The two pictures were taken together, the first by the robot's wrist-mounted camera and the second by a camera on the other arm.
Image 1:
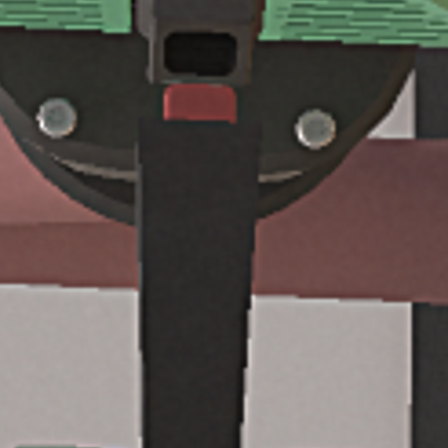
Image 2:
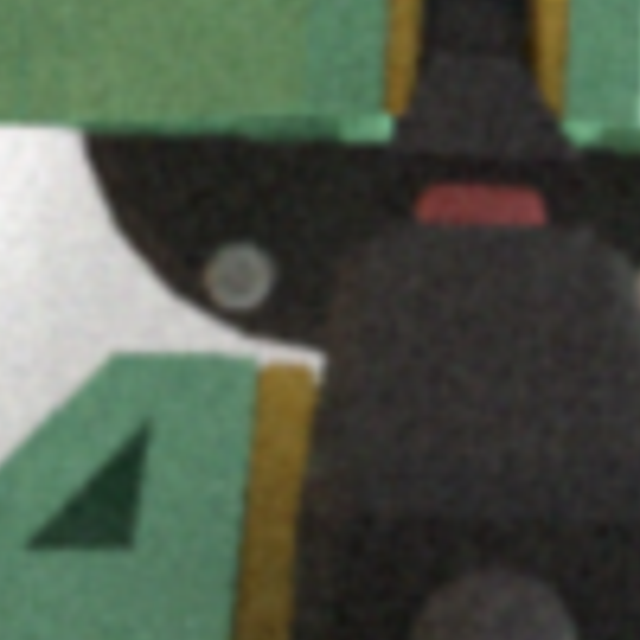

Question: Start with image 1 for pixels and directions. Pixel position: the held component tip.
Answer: (199, 103)
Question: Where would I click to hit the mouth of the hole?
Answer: (200, 53)
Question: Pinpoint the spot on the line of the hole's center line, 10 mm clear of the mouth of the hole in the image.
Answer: (199, 124)
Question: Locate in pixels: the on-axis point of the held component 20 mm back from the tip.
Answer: (195, 271)
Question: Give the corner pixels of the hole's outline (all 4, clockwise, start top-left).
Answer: (164, 29), (239, 33), (235, 77), (162, 74)
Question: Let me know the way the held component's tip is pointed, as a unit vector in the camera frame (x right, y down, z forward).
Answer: [-0.03, -0.53, 0.85]
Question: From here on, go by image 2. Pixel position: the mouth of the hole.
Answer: (481, 308)
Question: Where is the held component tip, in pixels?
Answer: (480, 266)
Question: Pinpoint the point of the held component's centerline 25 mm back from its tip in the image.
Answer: (476, 151)
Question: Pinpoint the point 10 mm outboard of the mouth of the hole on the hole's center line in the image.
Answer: (479, 251)
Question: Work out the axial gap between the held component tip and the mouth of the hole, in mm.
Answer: 7.1
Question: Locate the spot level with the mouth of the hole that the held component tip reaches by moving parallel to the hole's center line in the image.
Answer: (481, 308)
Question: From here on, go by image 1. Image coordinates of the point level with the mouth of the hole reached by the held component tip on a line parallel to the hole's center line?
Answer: (200, 53)
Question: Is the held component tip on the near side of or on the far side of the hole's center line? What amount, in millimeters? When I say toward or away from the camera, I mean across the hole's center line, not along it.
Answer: 0.0 mm
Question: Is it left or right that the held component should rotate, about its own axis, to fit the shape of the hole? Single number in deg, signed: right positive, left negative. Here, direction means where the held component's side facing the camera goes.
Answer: 0
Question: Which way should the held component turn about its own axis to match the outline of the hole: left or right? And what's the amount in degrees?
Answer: 0 degrees
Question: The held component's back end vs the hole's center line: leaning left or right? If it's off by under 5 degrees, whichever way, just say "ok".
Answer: ok
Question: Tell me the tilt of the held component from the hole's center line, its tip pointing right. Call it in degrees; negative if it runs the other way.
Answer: 0
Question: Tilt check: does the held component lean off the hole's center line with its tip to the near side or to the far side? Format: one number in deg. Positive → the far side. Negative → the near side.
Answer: 0
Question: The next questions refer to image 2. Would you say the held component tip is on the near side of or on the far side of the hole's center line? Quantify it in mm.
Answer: 0.0 mm
